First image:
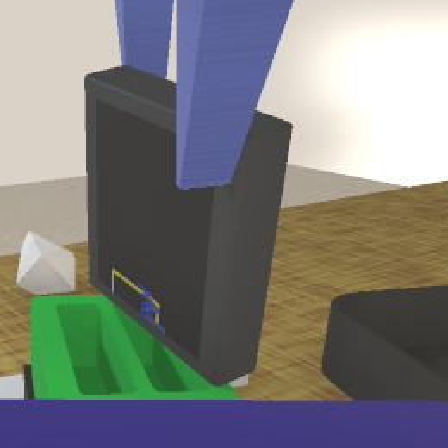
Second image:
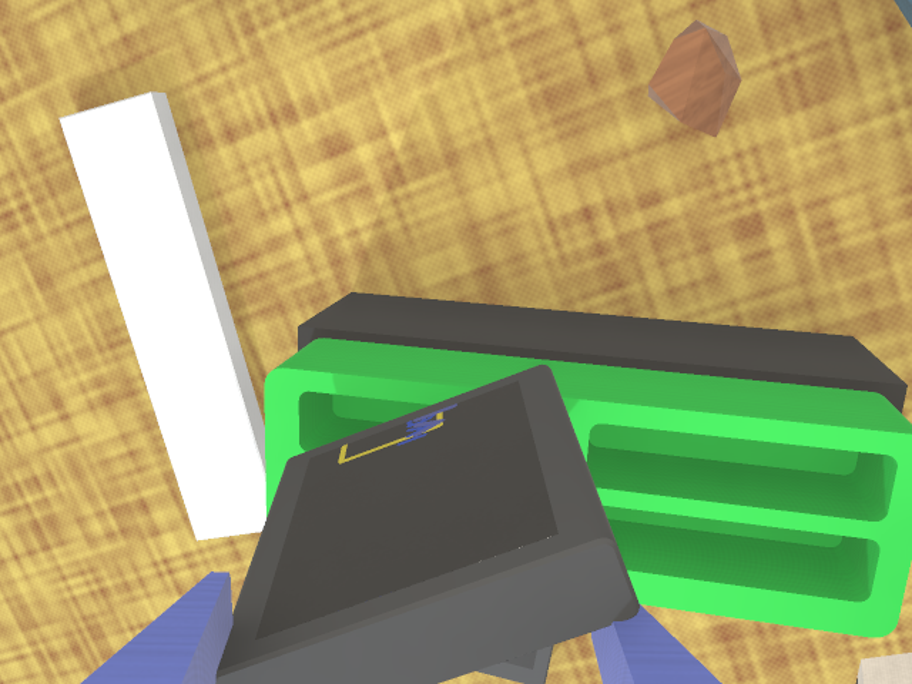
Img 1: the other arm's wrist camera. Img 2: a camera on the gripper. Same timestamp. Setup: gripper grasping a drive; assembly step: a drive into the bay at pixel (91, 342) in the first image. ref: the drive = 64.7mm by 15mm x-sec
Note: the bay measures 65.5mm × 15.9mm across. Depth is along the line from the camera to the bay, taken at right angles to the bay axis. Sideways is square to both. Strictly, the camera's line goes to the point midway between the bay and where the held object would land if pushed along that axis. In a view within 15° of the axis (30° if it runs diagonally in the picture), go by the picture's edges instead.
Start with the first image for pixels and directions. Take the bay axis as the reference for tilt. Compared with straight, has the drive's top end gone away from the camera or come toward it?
Toward
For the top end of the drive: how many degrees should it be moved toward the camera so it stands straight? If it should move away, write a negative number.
-13°
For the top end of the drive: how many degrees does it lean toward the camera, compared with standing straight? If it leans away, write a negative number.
+13°
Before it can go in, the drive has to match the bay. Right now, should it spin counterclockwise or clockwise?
clockwise
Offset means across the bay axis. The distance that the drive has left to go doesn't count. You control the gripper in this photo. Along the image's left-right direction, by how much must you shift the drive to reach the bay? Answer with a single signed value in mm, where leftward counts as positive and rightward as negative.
+21.6 mm
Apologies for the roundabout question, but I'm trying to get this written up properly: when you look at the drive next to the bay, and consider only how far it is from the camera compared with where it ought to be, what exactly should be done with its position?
Move it closer to the camera
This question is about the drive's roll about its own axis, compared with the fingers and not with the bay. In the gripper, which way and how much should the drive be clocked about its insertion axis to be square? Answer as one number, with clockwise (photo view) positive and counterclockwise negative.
24°
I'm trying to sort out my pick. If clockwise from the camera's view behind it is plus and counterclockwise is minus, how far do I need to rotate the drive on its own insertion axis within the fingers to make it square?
24°
